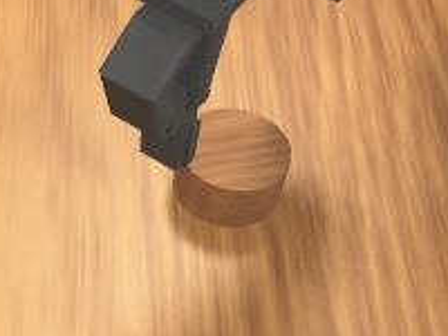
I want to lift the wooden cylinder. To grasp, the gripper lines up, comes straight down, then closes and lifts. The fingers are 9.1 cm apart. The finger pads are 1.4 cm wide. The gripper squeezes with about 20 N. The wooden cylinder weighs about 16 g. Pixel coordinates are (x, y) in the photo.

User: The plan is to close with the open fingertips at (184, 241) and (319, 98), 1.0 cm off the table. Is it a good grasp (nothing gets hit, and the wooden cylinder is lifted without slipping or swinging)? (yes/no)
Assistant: yes
